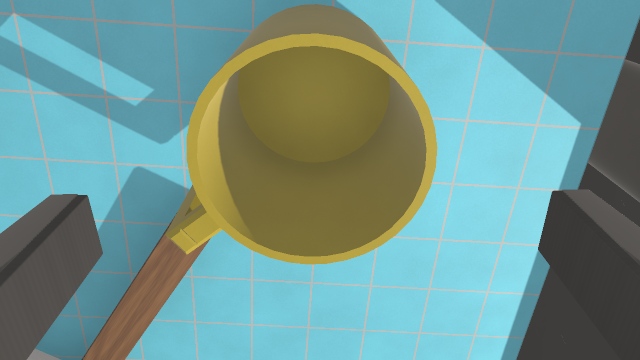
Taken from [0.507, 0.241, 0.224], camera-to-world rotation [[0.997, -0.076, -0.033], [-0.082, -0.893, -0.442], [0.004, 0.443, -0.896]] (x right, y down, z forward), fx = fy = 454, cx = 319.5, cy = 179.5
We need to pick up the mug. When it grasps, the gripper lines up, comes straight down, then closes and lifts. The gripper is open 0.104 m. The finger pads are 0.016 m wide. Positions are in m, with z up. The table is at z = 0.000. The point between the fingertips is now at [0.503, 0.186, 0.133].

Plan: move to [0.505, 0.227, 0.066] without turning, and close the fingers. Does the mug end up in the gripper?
No

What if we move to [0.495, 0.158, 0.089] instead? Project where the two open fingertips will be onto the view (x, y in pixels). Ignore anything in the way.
[154, 224] and [452, 221]

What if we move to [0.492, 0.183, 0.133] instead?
[53, 238] and [493, 234]

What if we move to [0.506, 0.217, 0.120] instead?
[92, 75] and [549, 71]

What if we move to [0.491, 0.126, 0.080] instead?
[170, 283] and [432, 281]
